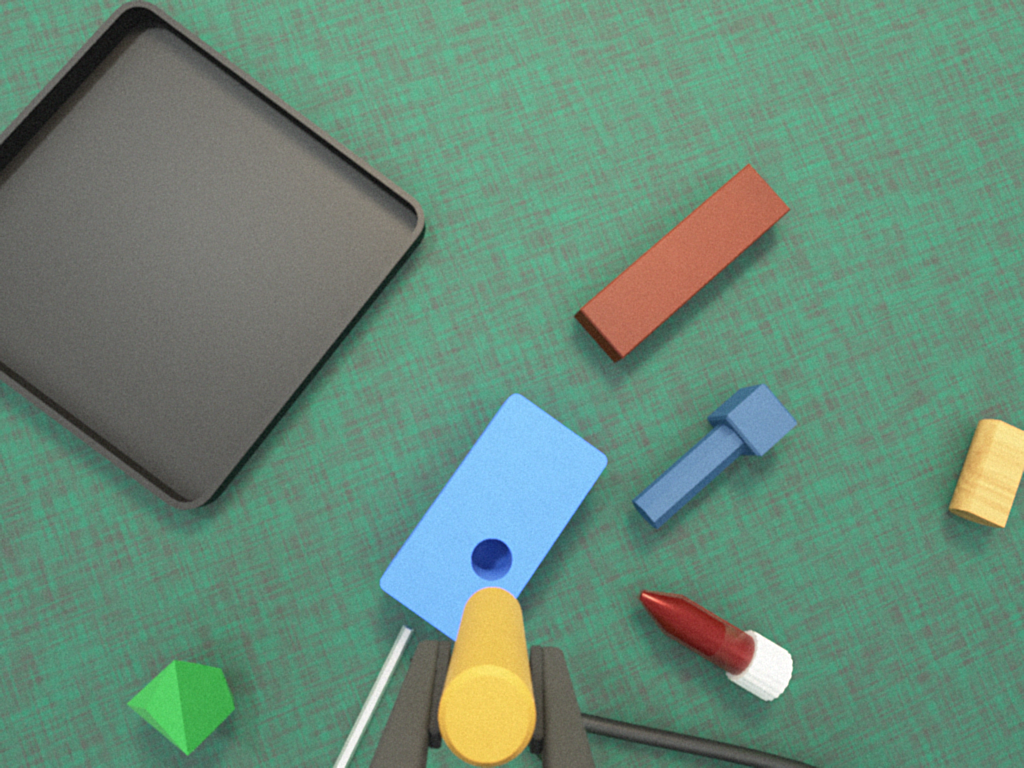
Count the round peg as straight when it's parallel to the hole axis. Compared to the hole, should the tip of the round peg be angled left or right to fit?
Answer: Left.
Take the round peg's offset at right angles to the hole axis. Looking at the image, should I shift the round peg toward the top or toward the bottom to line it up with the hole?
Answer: Shift it toward the top of the image.
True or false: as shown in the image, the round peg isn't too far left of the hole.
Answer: False
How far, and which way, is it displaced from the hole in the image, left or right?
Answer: 4.1 mm left
